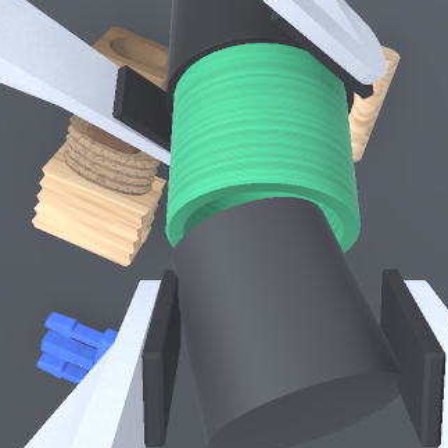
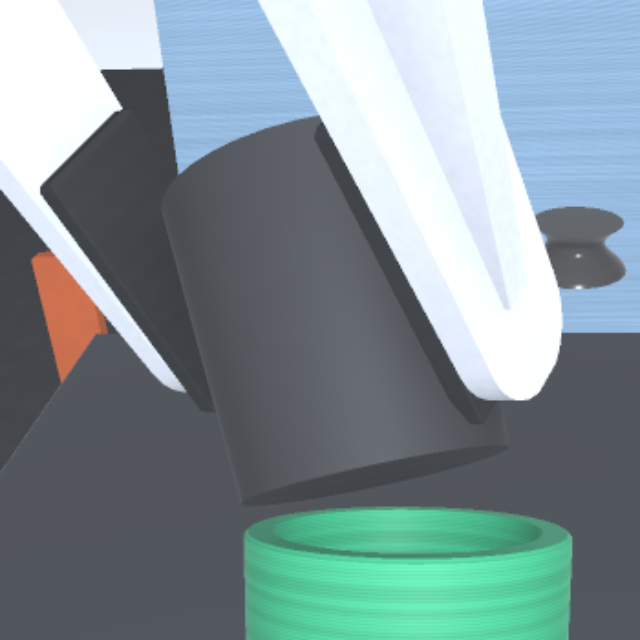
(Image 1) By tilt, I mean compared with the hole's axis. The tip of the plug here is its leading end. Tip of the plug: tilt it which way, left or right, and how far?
16.3° to the right
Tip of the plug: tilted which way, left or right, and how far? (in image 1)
16.3° to the left
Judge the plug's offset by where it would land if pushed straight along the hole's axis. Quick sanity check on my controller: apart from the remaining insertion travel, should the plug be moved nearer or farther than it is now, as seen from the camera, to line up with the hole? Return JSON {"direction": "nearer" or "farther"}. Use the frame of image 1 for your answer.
{"direction": "farther"}
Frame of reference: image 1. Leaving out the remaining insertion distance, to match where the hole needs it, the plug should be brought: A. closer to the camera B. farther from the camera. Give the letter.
B
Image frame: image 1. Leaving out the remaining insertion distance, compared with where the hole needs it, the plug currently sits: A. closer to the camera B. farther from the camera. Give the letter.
A
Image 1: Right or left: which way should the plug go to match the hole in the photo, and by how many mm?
Right, 2.2 mm
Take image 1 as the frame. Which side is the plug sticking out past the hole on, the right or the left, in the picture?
left
